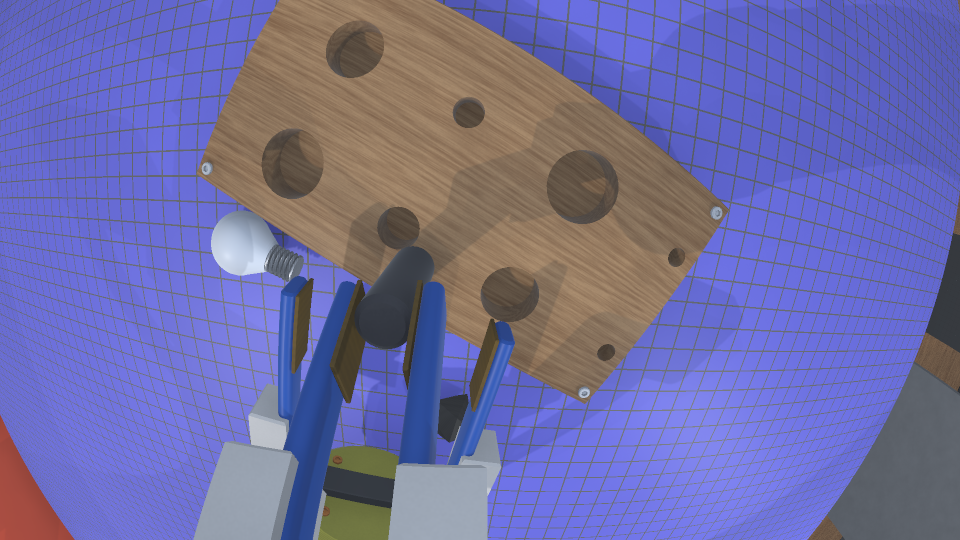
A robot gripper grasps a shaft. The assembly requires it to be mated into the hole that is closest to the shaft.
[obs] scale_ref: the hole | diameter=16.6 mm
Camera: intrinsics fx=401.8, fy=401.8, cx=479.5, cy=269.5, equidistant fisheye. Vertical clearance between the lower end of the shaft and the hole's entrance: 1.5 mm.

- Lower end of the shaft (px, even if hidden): (414, 265)
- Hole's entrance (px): (398, 228)
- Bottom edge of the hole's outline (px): (399, 249)
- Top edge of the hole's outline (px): (397, 206)
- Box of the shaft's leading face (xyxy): [398, 249, 430, 280]
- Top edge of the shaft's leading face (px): (413, 249)
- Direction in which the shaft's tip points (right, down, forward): [0.00, -0.29, 0.96]
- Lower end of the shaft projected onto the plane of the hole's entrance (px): (414, 264)

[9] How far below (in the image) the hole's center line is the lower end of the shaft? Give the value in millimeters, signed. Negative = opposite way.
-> 14

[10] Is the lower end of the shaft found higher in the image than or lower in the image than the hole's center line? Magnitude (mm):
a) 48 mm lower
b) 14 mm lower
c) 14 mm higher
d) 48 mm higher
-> b
